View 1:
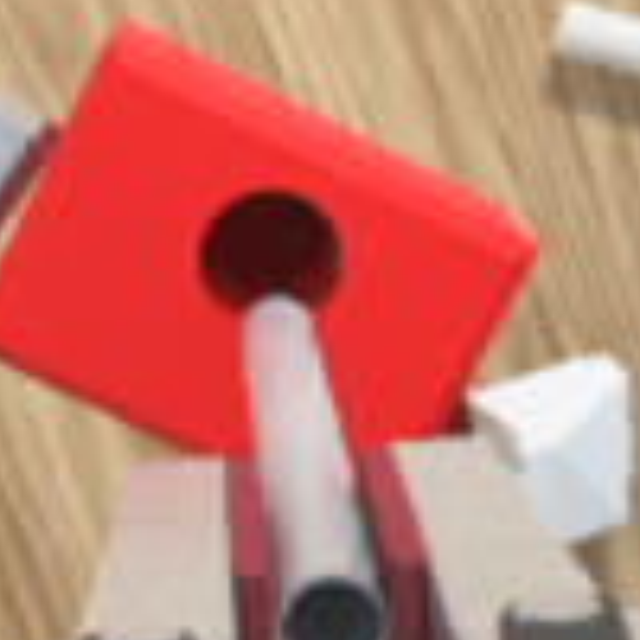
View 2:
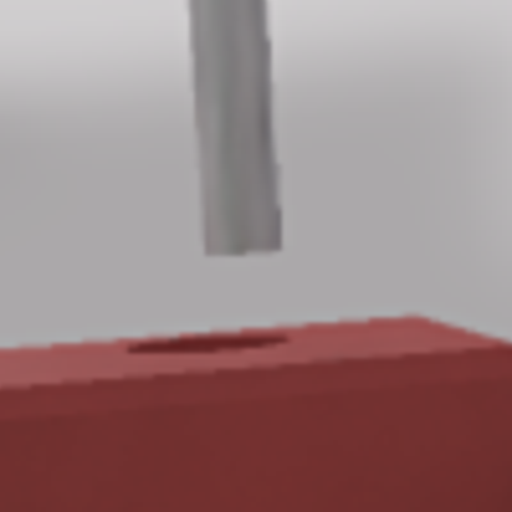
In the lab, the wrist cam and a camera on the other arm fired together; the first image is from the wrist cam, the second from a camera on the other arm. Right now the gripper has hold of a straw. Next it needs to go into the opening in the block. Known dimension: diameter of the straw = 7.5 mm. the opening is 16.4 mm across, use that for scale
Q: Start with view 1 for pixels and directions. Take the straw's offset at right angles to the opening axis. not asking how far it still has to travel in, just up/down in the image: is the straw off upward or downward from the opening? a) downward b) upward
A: a
